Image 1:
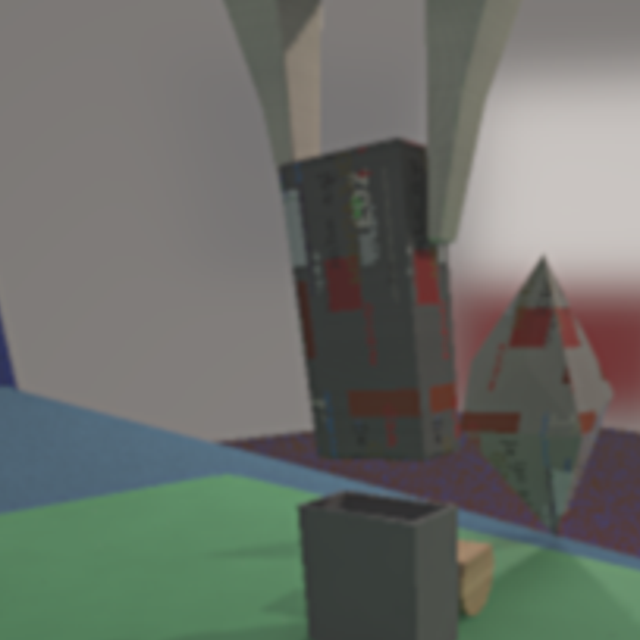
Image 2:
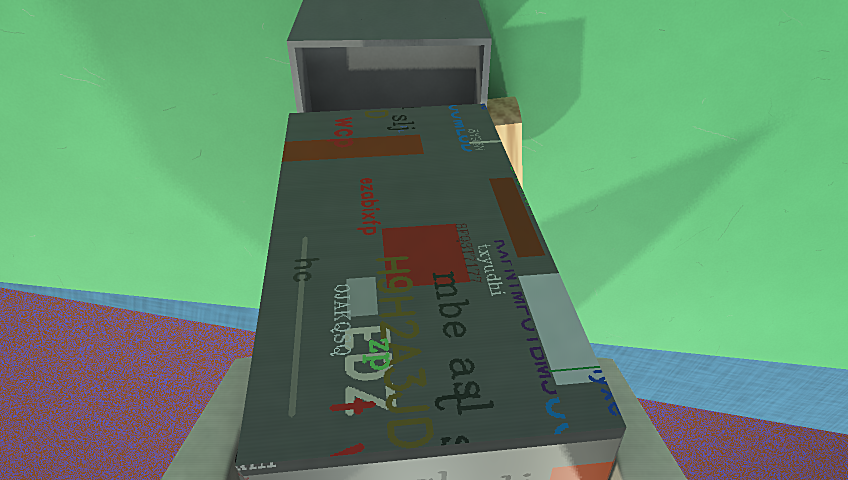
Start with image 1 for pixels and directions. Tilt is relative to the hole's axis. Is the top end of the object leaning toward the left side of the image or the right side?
Left side

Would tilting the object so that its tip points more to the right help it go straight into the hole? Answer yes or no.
no

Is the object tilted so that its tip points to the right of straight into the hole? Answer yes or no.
yes

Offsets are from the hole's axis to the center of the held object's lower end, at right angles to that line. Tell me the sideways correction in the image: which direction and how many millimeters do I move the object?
Left, 4 mm

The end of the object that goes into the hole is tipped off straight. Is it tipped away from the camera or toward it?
toward

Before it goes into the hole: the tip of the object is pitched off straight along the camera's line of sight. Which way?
Toward the lens

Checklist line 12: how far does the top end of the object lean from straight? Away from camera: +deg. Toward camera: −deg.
2°

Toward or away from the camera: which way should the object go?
Toward the camera

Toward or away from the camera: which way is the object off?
Away from the camera
